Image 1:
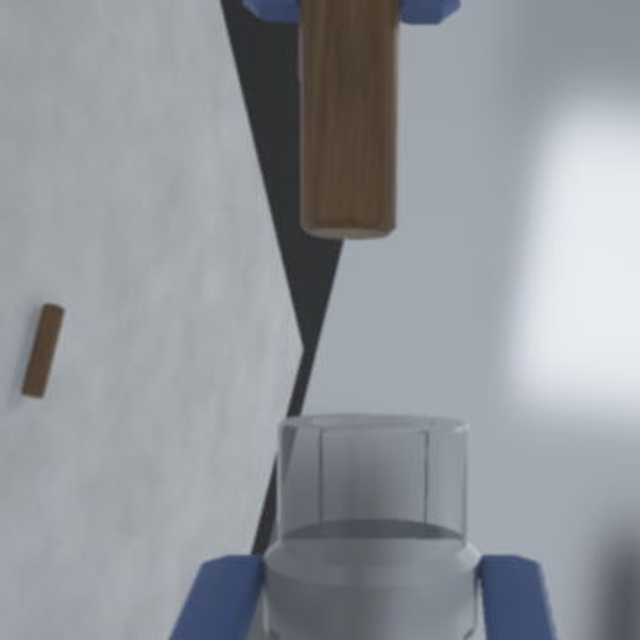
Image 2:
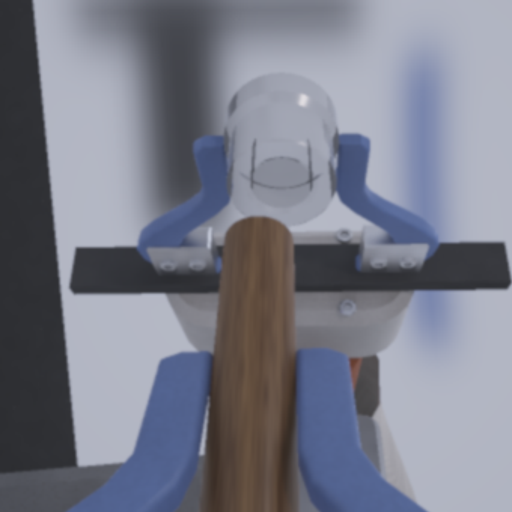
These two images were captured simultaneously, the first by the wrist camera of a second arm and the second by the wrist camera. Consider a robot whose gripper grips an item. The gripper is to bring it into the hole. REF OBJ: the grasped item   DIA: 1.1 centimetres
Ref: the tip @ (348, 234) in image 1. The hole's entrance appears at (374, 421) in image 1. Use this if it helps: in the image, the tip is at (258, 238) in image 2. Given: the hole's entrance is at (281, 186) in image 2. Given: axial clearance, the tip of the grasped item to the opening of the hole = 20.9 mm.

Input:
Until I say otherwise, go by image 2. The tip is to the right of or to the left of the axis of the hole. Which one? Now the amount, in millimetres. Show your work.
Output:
Tip at (258, 238), hole at (281, 186)
Gap along the axis ≈ 20.9 mm
Pushed straight in, it lands at (261, 162)
Its miss has a component of 20.4 px left
Scale that way ≈ 5.35 px/mm
Offset = 20.4 / 5.35 = 3.8 mm
Final answer: left, 3.8 mm
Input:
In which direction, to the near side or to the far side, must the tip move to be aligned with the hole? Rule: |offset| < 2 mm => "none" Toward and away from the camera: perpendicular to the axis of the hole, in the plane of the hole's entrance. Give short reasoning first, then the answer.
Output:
Image 2: tip at (258, 238), hole at (281, 186)
Image 1: tip at (348, 234), hole at (374, 421)
Let g be the gap along the axis, d the offset away from image 2's camera, and s the offset to the right in image 2
s ≈ -3.8 mm
In image 2 it looks 8.2 mm out along the axis: 0.61 g + 0.79 d + 0.02 s = 8.2
In image 1 it looks 21.4 mm out along the axis: 0.99 g - 0.1 d - 0.01 s = 21.4
Solving: g = 21.0 mm, d = -5.7 mm
Final answer: far side
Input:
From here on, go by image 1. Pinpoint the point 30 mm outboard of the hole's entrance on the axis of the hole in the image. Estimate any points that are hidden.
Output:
(377, 139)
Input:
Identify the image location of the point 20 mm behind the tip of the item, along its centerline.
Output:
(349, 51)
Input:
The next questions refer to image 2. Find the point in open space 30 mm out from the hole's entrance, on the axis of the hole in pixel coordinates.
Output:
(282, 304)
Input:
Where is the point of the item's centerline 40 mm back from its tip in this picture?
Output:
(250, 472)
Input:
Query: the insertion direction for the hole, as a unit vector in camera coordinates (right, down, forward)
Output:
[-0.01, -0.67, 0.74]
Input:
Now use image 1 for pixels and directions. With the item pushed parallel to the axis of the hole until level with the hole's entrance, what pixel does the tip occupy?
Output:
(347, 416)
